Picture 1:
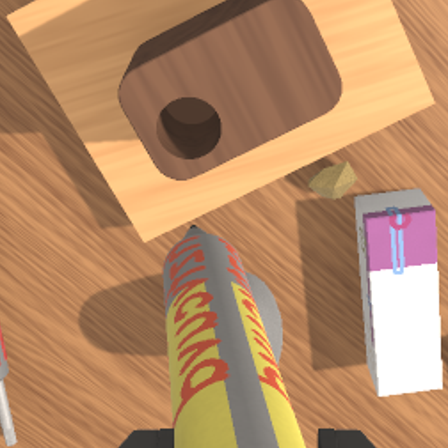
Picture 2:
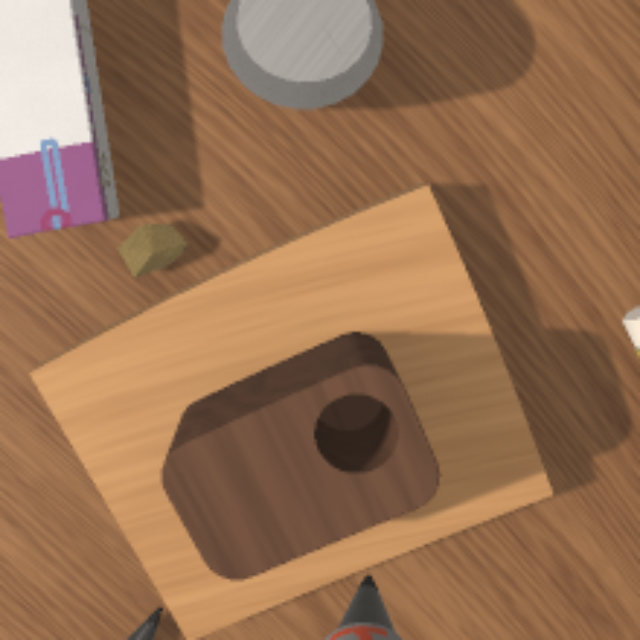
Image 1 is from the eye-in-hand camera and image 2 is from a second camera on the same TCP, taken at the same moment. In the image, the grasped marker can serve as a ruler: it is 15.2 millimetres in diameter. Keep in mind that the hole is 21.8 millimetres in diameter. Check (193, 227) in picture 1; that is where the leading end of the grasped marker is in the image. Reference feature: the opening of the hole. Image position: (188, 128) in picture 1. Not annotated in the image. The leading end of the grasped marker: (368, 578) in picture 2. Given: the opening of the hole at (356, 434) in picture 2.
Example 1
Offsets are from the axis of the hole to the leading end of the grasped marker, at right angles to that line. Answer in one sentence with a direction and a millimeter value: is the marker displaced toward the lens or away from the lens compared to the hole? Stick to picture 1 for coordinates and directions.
It is displaced 2.9 mm toward the lens.
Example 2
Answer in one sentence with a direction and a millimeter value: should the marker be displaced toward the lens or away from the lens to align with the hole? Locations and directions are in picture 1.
It should be displaced 2.9 mm away from the lens.
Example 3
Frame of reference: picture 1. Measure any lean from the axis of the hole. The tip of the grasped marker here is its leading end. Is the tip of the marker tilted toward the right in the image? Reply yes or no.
no
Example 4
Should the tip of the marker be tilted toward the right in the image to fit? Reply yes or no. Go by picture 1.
yes
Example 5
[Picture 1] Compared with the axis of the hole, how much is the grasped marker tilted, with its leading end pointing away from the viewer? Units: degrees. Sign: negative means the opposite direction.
6.4
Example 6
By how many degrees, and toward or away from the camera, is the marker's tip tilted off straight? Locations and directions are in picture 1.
6.4 degrees, away from the camera.
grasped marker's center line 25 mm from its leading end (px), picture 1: (201, 267)
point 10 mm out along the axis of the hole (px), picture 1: (188, 137)
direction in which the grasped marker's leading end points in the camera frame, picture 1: [-0.13, -0.23, 0.96]
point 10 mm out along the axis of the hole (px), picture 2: (359, 445)
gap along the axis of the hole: 86.1 mm
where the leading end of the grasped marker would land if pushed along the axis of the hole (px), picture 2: (343, 443)
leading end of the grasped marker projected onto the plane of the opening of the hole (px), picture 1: (198, 121)
